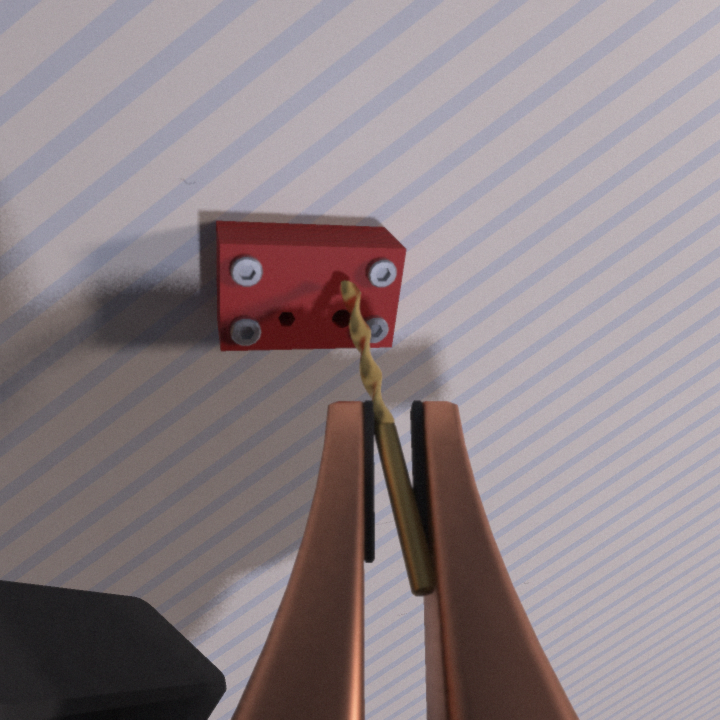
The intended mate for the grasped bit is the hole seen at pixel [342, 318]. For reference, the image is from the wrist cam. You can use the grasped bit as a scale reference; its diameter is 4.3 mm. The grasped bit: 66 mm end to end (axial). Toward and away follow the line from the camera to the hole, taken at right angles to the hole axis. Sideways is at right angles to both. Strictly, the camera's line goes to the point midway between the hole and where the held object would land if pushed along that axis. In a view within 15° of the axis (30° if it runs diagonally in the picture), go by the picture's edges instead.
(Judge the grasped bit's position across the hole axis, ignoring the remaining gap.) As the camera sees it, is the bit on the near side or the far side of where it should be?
the near side

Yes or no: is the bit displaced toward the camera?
Yes

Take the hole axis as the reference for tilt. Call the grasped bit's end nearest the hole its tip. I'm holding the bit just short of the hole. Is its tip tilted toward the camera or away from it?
Toward the camera.

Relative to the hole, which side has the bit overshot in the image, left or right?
Right

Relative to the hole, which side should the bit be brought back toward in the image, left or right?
Left

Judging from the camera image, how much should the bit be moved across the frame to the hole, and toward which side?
5 mm toward the left

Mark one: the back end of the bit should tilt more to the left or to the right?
right

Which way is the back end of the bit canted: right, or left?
It's canted left.
